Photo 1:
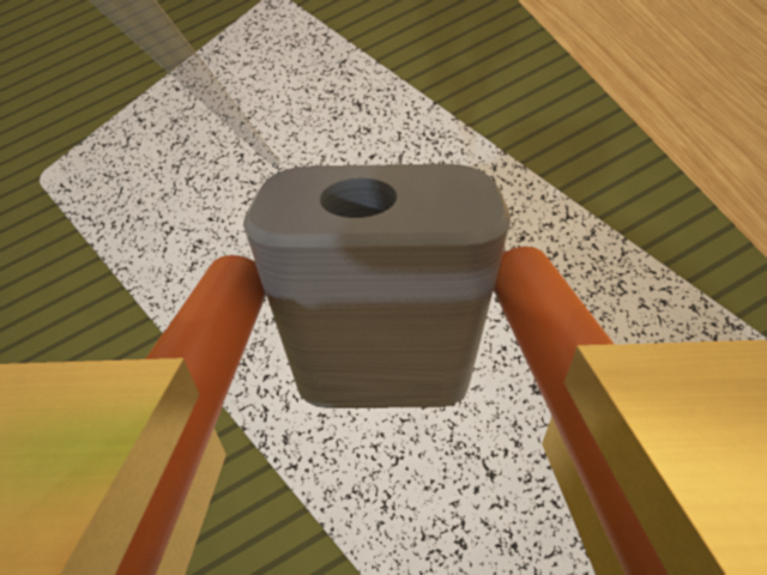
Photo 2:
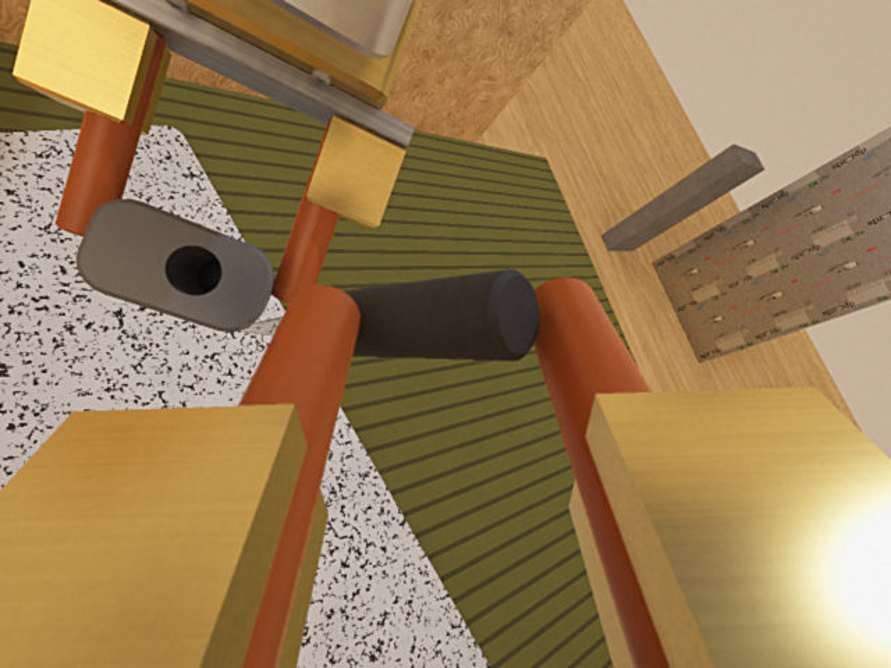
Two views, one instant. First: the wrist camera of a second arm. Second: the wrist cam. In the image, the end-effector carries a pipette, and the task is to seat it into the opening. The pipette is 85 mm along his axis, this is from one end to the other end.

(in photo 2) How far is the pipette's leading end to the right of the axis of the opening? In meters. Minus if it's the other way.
0.011
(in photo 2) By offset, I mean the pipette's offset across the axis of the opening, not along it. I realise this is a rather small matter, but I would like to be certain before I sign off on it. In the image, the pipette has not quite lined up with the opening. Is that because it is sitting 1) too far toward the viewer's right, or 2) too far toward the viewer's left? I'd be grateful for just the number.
1
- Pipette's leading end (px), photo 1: (277, 164)
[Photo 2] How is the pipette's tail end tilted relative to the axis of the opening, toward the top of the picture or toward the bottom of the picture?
Up
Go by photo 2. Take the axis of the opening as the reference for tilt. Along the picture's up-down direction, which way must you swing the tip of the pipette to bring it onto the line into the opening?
Upward
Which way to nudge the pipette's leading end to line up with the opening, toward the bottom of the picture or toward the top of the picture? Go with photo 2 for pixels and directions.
Up
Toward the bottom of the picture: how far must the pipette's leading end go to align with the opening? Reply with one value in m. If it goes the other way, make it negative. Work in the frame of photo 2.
-0.015
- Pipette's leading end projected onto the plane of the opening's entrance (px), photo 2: (242, 328)
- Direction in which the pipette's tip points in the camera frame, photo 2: [-0.76, 0.02, 0.65]
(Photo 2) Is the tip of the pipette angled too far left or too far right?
Too far left
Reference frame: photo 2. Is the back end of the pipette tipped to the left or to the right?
right
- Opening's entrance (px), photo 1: (358, 196)
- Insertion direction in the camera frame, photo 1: [0.02, 0.72, 0.69]
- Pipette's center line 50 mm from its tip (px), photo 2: (361, 322)
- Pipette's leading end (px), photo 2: (242, 328)
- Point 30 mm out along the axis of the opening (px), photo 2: (166, 261)
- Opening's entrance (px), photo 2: (194, 270)
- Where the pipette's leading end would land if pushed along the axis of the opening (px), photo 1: (278, 169)
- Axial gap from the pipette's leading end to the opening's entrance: 0.001 m
